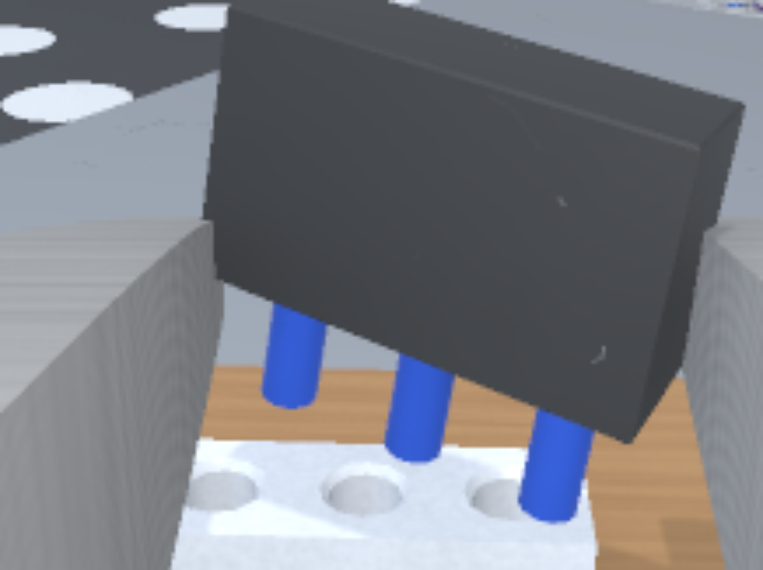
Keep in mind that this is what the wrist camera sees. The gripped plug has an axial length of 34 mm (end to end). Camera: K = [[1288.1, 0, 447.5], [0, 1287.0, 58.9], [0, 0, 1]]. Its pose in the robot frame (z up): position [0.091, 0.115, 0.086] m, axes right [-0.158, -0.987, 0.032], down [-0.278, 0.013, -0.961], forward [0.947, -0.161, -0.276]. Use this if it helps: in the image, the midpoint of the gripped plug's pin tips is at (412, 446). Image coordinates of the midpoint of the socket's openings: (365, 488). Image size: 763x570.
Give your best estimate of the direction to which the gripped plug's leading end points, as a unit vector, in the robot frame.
[0.04, 0.13, -0.99]
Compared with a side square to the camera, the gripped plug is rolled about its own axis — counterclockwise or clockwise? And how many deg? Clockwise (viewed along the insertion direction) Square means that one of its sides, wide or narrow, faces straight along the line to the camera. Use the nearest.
21° clockwise
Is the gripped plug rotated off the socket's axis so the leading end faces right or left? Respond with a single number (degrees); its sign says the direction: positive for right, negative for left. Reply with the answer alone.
-7
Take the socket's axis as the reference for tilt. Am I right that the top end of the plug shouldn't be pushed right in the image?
Yes
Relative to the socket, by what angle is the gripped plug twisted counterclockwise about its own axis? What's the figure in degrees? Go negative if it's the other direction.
-26
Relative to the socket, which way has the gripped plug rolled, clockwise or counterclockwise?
Clockwise
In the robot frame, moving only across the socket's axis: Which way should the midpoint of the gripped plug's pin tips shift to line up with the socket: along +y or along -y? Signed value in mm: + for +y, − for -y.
4
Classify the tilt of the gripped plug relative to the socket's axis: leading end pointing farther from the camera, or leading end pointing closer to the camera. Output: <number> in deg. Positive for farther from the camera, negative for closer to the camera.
1
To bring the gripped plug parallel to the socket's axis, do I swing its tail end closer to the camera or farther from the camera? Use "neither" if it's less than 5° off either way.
neither
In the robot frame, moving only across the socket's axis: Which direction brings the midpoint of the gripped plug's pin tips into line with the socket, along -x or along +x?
+x
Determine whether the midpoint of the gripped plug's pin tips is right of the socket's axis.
Yes
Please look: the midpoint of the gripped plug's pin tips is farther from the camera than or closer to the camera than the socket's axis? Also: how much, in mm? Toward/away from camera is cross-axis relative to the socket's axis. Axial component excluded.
1 mm closer
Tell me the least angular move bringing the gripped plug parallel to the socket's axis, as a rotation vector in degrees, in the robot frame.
[-7, 2, 0]
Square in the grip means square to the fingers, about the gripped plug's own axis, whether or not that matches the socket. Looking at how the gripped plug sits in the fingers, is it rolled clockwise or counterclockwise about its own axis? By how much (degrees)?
26° clockwise
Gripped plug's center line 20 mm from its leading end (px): (452, 224)
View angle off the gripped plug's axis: 57°
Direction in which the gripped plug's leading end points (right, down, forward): [-0.16, 0.94, 0.29]
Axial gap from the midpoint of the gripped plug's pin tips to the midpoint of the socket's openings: 4 mm
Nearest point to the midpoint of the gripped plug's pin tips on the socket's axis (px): (366, 441)
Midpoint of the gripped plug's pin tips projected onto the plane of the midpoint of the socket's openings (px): (411, 492)
